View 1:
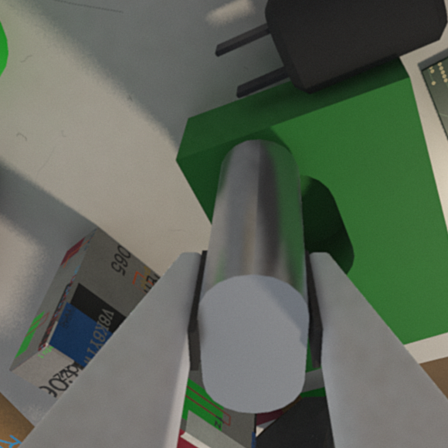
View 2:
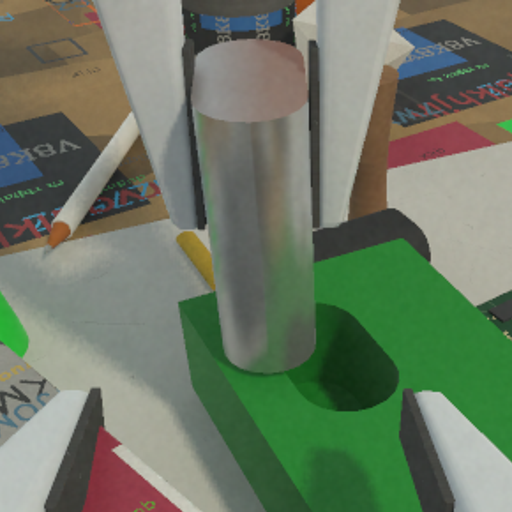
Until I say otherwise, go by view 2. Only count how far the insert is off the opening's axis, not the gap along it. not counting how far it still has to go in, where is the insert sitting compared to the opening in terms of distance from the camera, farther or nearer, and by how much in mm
farther, 11.8 mm
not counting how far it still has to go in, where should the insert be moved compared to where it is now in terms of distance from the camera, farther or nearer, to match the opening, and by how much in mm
nearer, 11.8 mm
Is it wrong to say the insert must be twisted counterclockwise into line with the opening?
No
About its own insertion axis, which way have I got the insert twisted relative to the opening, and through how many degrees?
Clockwise, through 23 degrees.
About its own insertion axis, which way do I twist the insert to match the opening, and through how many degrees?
Counterclockwise, through 23 degrees.
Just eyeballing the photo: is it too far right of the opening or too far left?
It's too far left.
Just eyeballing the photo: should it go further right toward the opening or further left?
It should go further right.
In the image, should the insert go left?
No
